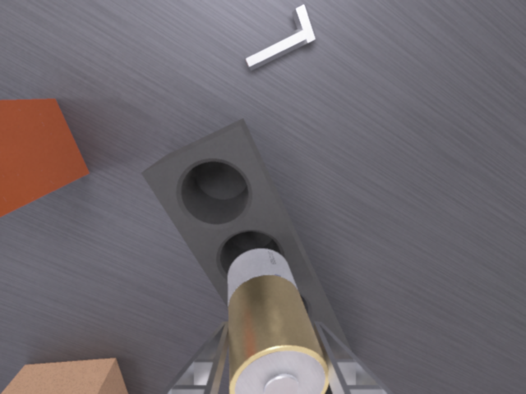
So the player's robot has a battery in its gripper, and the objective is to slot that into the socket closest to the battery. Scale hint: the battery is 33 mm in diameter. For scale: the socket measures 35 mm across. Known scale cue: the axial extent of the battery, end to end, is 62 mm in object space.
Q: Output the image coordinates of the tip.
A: (259, 275)
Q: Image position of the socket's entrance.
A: (250, 260)
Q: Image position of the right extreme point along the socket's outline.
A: (281, 259)
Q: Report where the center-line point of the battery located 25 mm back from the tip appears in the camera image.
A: (265, 308)
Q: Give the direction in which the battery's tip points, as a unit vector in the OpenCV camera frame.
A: [-0.13, -0.32, 0.94]
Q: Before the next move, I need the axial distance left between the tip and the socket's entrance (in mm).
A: 12.0
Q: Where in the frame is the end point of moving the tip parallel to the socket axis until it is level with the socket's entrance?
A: (258, 262)
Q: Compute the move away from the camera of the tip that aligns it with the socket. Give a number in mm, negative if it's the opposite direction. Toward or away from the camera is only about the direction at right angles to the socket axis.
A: -1.8
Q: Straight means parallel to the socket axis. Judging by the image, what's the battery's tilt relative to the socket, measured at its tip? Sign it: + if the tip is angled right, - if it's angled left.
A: -5.3°
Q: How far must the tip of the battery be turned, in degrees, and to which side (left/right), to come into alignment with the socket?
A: 5.3 degrees, right
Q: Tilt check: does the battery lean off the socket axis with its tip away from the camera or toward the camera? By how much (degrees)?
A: 1.8° away
